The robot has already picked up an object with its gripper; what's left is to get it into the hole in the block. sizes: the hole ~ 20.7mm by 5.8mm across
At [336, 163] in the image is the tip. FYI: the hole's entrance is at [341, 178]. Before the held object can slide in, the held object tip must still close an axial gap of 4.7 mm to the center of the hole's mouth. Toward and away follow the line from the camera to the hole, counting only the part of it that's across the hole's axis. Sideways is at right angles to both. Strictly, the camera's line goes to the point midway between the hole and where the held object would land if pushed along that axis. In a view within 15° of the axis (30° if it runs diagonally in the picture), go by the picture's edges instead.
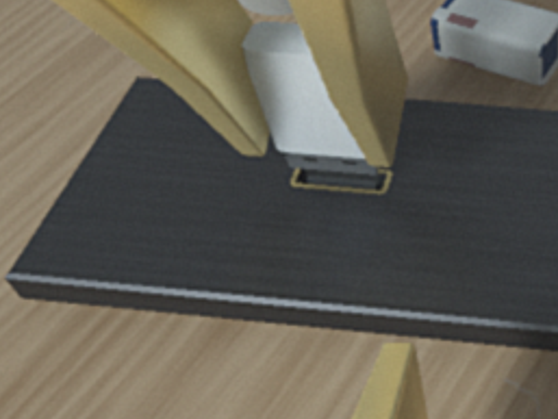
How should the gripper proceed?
It's lined up and straight, so guide it straight in.
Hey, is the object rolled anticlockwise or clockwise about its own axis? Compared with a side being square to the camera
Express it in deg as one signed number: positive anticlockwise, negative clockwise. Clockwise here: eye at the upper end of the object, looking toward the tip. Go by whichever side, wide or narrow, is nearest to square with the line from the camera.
-27
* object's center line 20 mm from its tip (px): [315, 93]
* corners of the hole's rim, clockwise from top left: [301, 165], [388, 173], [382, 191], [293, 183]
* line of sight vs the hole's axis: 47°
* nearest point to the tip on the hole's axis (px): [337, 163]
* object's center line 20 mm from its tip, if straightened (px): [316, 94]
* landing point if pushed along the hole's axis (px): [340, 178]
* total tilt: 0°
